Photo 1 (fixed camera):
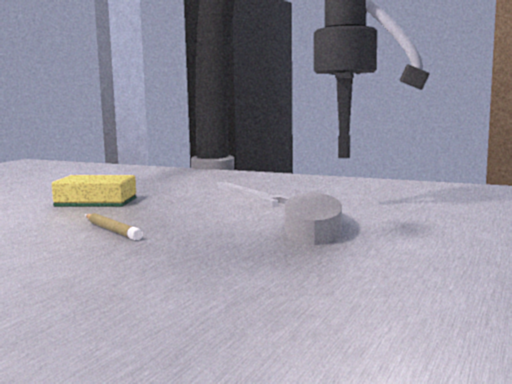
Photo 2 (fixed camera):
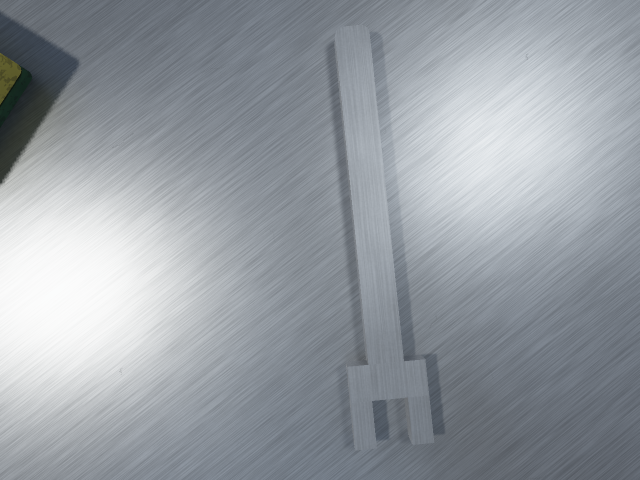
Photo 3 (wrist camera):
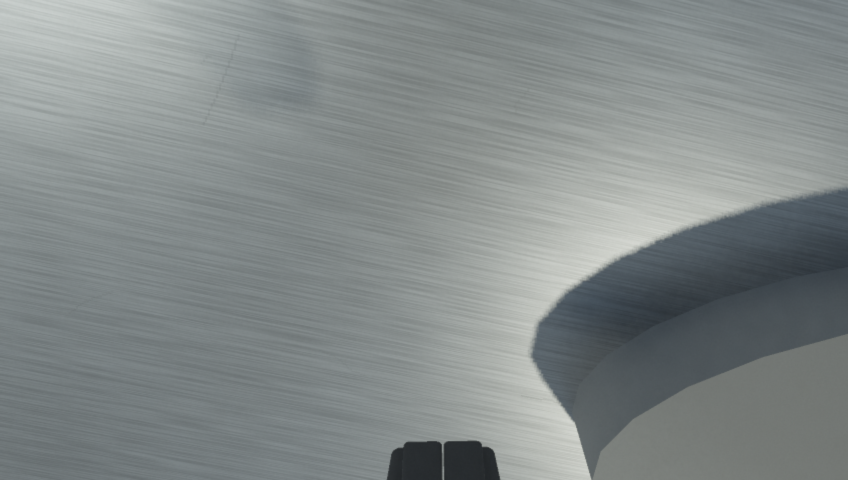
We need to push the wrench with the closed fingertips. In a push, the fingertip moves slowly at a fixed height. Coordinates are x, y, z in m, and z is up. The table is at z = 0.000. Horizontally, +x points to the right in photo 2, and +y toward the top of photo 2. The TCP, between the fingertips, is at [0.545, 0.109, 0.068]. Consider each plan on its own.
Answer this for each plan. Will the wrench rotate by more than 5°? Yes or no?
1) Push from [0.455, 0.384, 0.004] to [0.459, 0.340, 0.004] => No
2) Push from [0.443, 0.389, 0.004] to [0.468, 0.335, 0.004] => No
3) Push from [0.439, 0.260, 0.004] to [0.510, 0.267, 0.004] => Yes
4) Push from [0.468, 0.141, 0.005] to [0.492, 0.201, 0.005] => Yes
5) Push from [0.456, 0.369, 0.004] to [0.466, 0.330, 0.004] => No
